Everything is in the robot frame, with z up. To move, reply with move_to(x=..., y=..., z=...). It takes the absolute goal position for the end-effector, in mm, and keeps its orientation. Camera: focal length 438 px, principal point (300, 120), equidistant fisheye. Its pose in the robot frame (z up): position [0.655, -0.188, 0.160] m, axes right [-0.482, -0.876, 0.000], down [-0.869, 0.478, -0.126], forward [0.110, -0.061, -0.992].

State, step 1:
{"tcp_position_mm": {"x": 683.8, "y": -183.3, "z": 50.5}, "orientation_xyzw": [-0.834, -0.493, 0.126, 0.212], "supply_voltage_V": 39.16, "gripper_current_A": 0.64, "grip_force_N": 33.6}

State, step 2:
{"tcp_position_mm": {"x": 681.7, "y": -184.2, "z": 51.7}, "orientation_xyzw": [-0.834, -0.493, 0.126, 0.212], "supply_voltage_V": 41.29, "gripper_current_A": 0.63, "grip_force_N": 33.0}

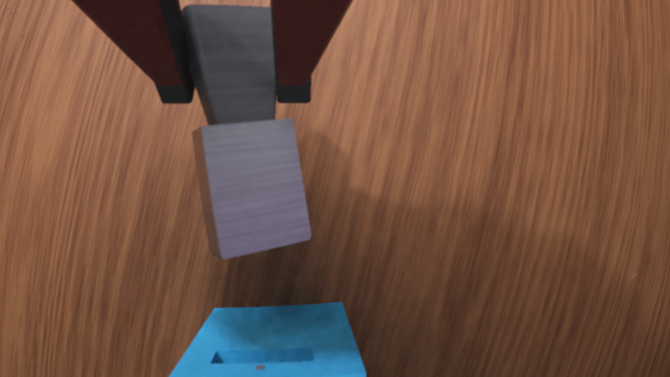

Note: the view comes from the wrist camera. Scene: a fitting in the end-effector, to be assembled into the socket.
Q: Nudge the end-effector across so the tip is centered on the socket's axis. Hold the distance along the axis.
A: move_to(x=682.3, y=-182.9, z=56.6)
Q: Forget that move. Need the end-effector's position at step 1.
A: {"x": 683.8, "y": -183.3, "z": 50.5}
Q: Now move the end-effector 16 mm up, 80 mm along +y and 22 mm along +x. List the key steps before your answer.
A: Now at {"x": 681.7, "y": -184.2, "z": 51.7}
Move by {"x": 22.0, "y": 80.0, "z": 16.0}
x: 681.7 + 22.0 = 703.7
y: -184.2 + 80.0 = -104.2
z: 51.7 + 16.0 = 67.7
Answer: move_to(x=703.7, y=-104.2, z=67.7)
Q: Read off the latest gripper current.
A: 0.63 A
